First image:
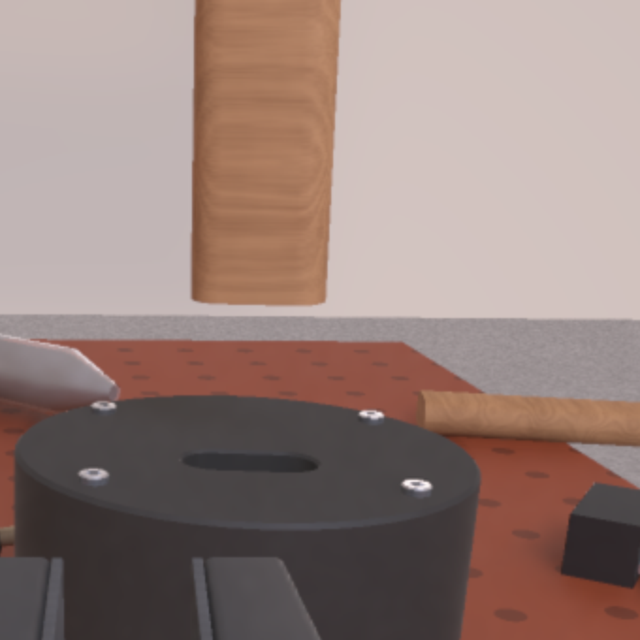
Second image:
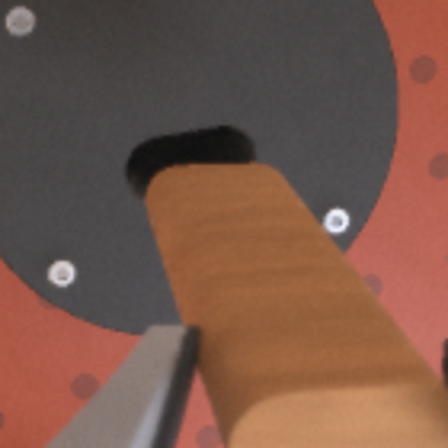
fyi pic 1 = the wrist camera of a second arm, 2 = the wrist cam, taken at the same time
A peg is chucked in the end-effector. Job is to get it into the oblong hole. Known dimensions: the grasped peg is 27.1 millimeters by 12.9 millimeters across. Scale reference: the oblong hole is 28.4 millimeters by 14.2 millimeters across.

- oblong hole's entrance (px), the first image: [249, 460]
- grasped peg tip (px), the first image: [257, 299]
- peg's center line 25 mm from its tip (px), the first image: [261, 170]
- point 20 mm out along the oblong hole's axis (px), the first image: [256, 365]
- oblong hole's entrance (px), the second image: [191, 164]
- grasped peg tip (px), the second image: [217, 197]
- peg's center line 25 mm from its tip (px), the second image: [241, 243]
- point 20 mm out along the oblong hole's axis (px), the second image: [207, 188]
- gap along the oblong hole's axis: 33.1 mm
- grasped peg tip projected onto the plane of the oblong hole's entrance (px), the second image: [188, 156]
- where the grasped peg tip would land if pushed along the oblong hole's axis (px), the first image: [247, 457]

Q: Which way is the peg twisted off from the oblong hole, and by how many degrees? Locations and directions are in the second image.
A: Clockwise, 8°

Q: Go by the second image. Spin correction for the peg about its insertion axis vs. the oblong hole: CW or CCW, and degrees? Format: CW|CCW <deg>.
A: CCW 8

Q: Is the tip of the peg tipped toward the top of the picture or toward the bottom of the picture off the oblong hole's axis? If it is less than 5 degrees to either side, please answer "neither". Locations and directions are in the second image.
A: neither

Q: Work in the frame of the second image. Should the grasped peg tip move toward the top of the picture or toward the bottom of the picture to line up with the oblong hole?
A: down

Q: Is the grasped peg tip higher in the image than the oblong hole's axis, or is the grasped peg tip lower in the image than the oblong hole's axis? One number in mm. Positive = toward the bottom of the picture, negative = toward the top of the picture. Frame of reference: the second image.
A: -1.9

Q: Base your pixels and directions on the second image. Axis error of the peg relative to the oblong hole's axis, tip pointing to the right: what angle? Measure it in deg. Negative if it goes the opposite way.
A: 2

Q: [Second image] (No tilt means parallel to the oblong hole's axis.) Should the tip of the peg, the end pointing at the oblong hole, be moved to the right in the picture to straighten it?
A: No

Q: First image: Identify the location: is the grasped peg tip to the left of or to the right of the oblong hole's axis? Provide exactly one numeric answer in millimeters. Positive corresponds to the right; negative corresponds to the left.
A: -0.5

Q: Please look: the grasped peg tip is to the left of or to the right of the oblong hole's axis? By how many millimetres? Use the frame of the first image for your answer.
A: left, 0.5 mm

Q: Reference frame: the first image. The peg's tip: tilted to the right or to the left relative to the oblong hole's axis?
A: right

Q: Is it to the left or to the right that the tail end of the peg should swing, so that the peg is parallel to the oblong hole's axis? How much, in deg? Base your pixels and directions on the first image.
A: right, 2 degrees
